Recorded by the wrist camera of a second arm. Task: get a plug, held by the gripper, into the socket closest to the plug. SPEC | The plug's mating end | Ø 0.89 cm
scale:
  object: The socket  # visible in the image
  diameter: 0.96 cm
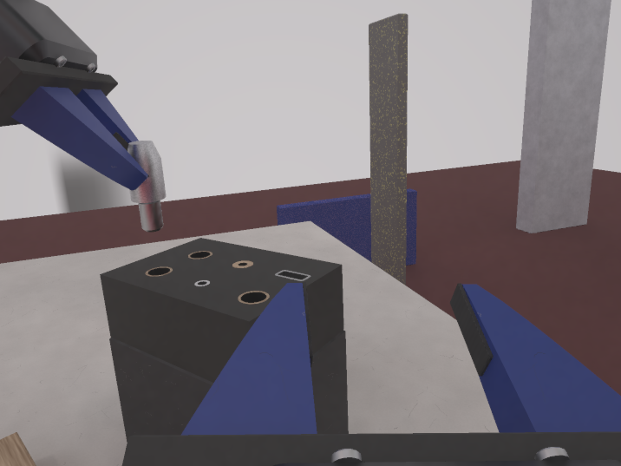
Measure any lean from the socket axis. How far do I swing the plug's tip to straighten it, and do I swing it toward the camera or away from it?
5°, toward the camera
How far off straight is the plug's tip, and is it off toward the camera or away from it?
5°, away from the camera
